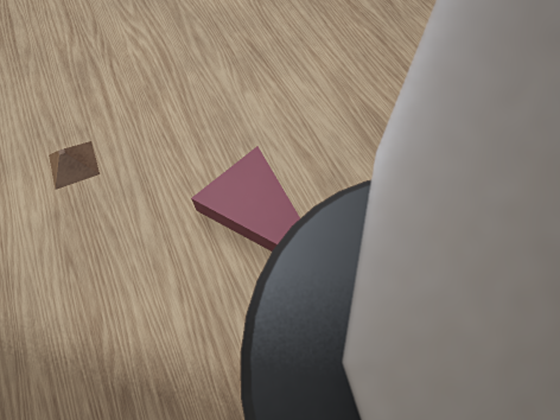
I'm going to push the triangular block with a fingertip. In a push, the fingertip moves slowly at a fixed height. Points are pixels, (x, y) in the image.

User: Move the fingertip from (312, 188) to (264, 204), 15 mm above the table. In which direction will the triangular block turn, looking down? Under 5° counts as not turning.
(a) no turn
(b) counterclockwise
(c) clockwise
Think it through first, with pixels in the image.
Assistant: In the image, it goes mostly left.
The center of mass is at (258, 208).
The push's line passes through the center of mass.
Pushing left, through the center of mass, slides it with almost no turn.
Answer: a
